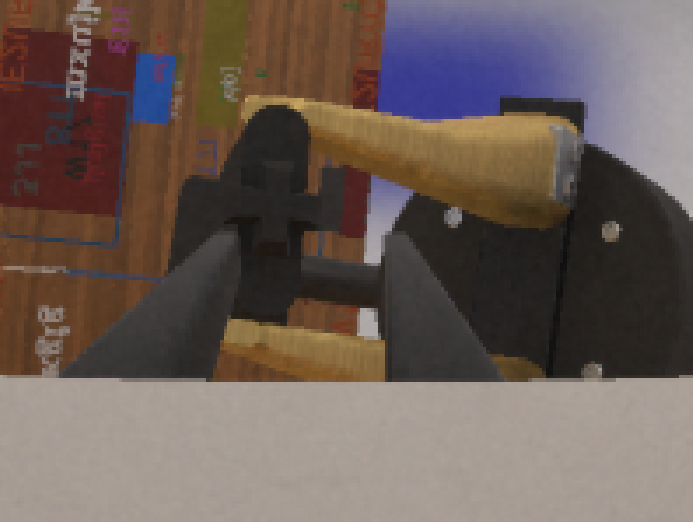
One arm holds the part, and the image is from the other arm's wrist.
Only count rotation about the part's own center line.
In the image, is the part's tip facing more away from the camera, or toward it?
toward
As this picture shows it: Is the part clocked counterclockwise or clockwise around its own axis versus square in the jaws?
counterclockwise
